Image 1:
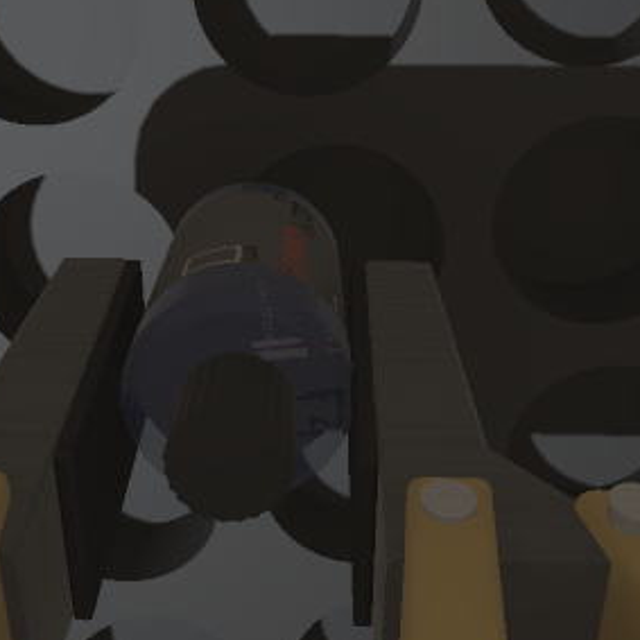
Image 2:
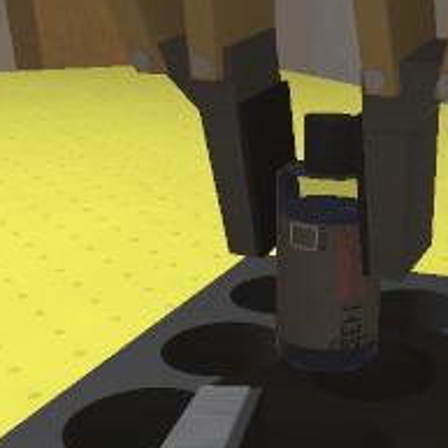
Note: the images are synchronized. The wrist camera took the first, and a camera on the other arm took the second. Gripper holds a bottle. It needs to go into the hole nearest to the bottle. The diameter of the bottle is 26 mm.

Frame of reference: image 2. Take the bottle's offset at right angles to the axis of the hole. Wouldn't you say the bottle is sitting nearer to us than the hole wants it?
No
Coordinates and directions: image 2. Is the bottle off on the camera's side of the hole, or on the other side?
the other side
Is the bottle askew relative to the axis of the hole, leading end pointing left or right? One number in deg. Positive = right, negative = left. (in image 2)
-2
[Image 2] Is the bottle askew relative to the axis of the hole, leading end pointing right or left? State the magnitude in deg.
2 degrees left
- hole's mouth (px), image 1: (336, 249)
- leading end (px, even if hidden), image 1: (254, 259)
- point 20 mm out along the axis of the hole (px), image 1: (337, 297)
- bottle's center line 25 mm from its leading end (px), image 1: (246, 322)
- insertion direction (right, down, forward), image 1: [0.03, -0.29, 0.96]
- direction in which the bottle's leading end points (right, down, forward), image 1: [0.00, -0.28, 0.96]
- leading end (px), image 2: (327, 353)
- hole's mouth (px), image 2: (373, 368)
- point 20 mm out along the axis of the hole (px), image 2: (374, 296)
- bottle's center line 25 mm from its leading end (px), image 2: (329, 262)
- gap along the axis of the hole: 2.3 mm
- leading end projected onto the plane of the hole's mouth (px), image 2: (327, 361)
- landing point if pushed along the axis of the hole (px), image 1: (255, 254)
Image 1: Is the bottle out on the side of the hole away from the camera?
Yes
